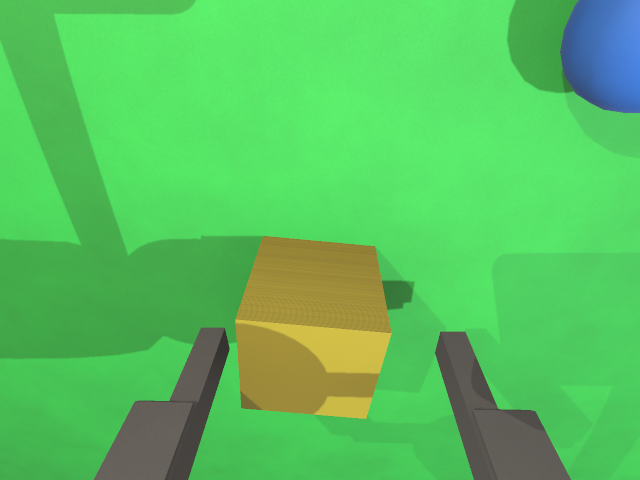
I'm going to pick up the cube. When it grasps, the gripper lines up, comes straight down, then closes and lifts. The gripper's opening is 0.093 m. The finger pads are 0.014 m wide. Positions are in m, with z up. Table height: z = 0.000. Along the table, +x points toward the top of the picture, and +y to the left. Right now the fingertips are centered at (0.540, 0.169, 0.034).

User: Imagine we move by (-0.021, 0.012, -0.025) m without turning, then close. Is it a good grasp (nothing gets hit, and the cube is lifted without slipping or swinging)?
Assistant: Yes.
